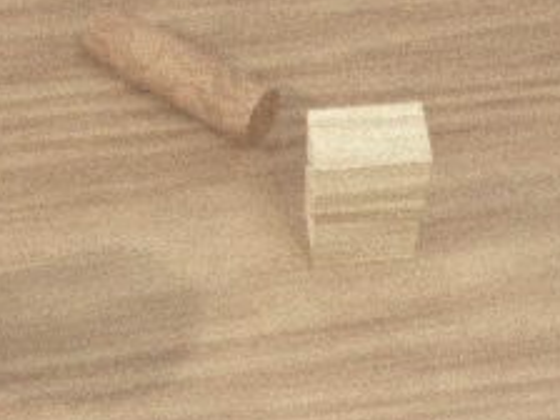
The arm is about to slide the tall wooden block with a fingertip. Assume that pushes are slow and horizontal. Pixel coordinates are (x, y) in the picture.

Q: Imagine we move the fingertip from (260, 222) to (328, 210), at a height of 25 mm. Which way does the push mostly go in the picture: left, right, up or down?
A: right

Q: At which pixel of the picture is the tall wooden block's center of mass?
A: (363, 188)

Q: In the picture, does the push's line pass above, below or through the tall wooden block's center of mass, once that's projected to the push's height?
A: Through it

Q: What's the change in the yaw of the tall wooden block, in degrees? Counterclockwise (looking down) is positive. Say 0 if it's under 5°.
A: 0
